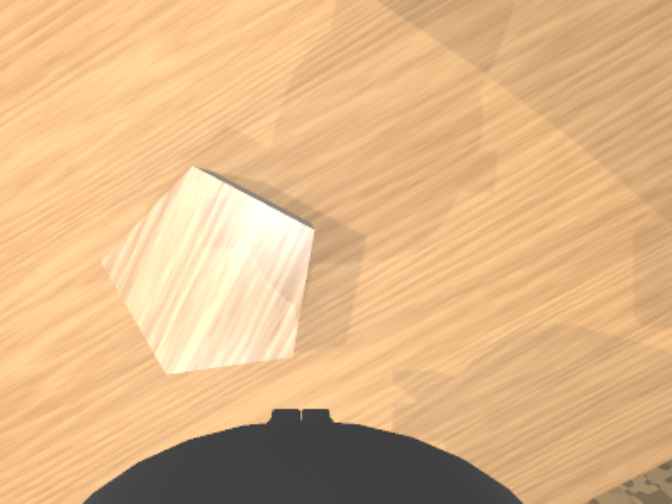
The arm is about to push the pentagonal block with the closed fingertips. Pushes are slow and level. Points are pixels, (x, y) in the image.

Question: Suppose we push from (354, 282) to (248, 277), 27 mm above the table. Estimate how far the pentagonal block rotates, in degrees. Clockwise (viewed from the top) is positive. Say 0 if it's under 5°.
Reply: 0
